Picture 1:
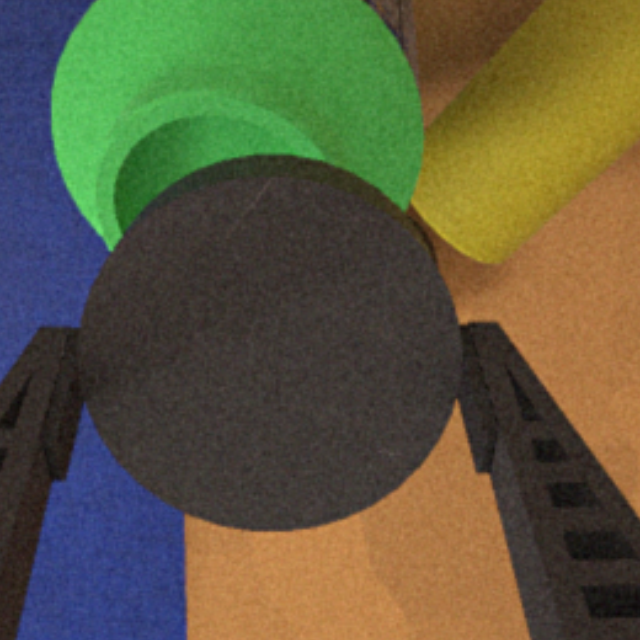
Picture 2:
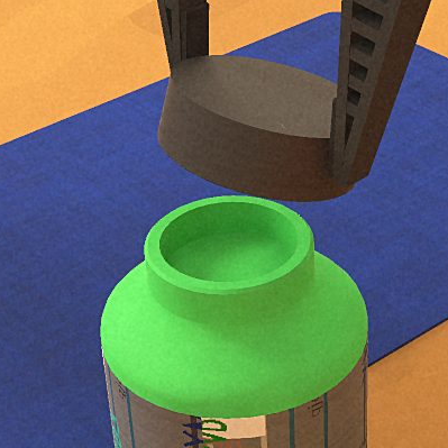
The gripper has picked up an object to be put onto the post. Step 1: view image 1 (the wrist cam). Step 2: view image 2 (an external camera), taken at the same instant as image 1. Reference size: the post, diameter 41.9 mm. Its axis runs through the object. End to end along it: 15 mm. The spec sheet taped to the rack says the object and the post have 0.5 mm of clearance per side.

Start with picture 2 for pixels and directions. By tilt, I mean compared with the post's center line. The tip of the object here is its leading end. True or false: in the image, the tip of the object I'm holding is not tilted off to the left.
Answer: False
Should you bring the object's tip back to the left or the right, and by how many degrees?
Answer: The right, 15.6°
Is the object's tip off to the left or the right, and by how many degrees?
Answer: The left, 15.6°
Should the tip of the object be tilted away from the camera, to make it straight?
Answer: Yes
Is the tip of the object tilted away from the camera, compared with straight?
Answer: No
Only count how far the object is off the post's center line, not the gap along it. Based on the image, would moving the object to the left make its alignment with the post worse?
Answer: No
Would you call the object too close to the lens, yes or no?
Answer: Yes
